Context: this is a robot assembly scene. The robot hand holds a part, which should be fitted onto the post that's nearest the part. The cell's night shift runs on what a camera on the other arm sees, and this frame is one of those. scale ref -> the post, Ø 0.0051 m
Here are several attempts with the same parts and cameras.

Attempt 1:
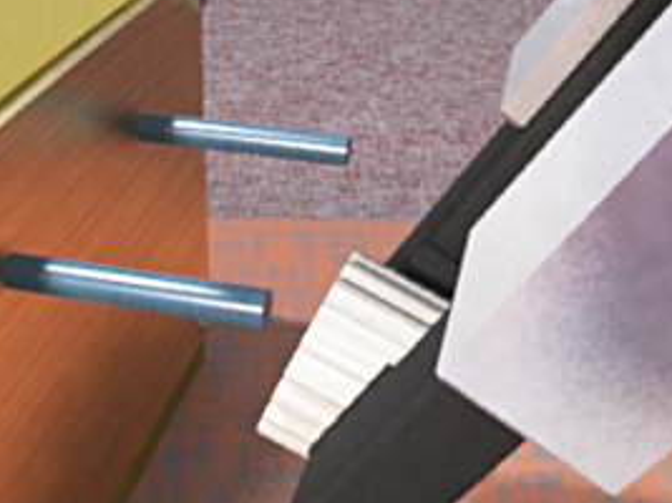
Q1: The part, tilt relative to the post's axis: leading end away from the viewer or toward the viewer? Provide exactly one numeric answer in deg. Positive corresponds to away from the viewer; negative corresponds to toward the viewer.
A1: -9
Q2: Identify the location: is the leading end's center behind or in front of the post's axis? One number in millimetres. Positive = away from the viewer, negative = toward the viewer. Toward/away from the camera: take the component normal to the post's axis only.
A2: 1.8
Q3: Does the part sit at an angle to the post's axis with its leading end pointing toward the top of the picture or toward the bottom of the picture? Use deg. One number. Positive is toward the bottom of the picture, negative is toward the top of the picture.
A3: -20
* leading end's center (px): (306, 340)
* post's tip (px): (267, 309)
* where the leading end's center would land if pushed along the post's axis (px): (266, 334)

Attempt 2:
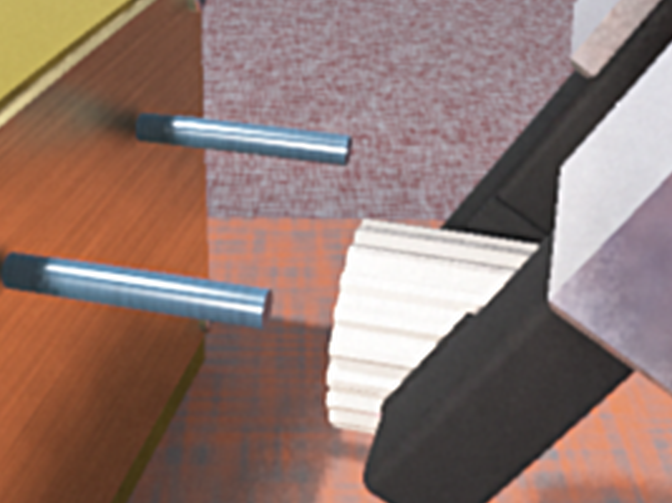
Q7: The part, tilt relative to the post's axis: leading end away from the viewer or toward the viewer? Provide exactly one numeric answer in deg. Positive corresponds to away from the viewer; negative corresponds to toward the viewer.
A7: 0
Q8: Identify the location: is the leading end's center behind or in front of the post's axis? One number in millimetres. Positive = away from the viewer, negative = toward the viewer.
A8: 0.0
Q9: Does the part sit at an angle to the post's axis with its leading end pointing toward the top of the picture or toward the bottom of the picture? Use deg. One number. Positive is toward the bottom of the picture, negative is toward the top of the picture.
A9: 0
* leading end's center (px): (351, 322)
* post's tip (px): (267, 309)
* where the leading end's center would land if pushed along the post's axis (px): (267, 309)

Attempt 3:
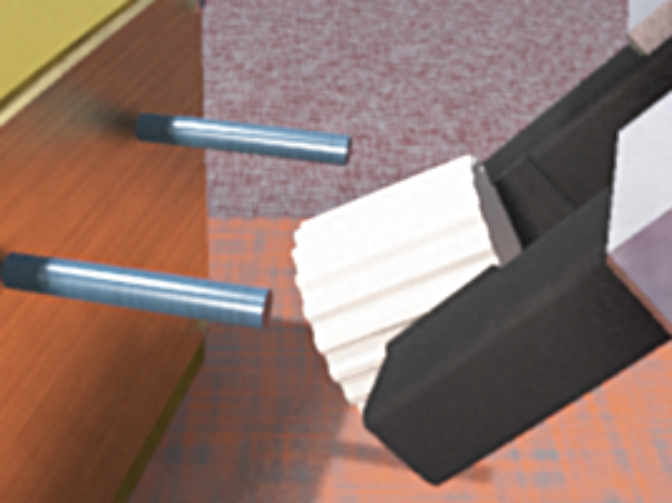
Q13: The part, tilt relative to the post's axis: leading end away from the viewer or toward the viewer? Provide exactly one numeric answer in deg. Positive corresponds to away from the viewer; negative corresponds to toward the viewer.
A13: 11
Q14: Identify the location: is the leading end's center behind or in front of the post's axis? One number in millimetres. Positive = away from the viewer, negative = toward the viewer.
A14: -0.1
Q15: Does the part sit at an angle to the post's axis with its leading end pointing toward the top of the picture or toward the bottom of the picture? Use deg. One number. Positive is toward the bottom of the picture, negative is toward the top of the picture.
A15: 28
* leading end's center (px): (343, 320)
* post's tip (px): (267, 309)
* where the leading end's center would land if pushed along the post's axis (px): (267, 308)

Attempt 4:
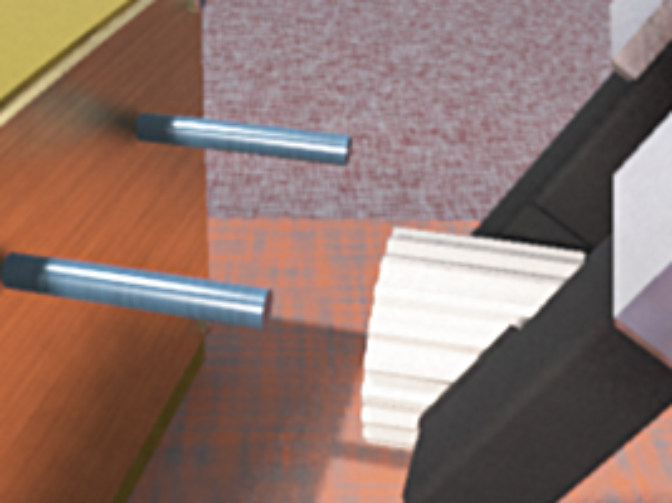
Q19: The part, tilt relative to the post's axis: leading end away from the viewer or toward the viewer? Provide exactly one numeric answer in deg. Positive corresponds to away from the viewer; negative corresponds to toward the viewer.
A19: 0
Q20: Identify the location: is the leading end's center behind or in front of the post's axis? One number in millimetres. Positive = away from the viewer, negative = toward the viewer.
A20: -3.8
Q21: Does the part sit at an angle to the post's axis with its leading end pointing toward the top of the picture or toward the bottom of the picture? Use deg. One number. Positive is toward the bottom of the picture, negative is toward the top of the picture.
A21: 1
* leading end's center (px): (383, 334)
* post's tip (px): (267, 309)
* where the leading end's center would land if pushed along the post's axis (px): (259, 314)

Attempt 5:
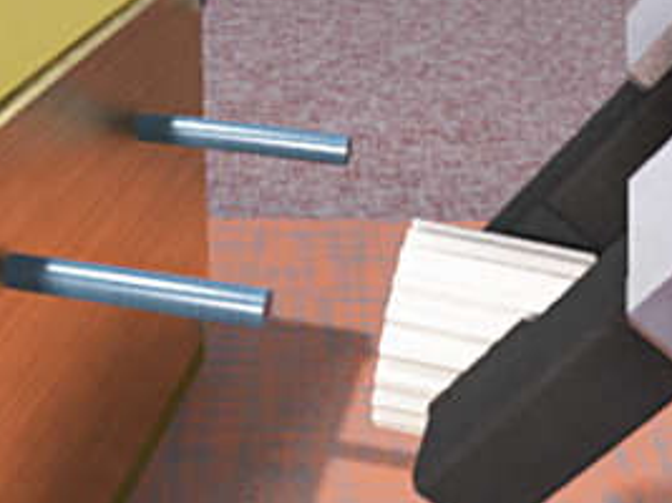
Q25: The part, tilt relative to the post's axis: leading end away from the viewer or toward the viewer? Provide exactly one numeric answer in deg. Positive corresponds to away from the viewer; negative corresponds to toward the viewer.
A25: -1
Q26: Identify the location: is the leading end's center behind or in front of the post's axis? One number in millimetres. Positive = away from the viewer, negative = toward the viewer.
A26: 0.8
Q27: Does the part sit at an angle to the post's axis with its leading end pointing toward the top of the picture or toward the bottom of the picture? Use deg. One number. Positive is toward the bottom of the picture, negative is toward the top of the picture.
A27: -3
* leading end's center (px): (396, 321)
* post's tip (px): (267, 309)
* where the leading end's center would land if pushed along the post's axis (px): (269, 301)

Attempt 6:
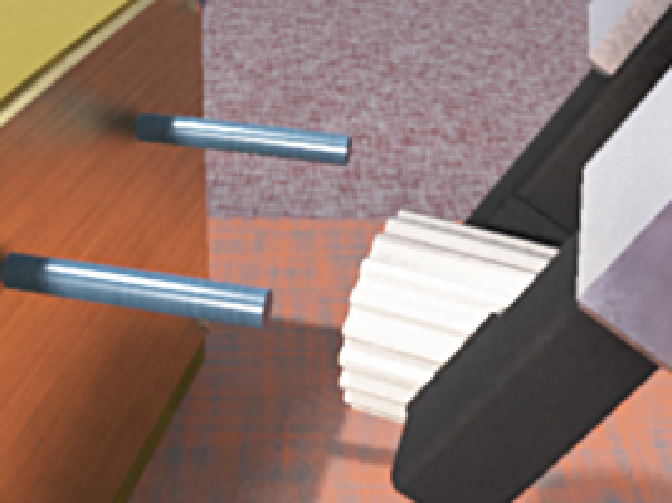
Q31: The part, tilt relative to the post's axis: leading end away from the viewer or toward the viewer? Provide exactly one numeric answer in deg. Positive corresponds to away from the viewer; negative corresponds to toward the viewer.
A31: 10
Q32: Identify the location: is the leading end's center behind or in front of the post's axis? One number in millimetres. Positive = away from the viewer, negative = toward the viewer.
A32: 4.3
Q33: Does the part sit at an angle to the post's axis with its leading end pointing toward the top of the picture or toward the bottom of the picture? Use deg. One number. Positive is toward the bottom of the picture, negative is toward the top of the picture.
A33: -6
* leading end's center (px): (382, 309)
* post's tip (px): (267, 309)
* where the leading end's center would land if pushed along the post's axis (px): (277, 293)
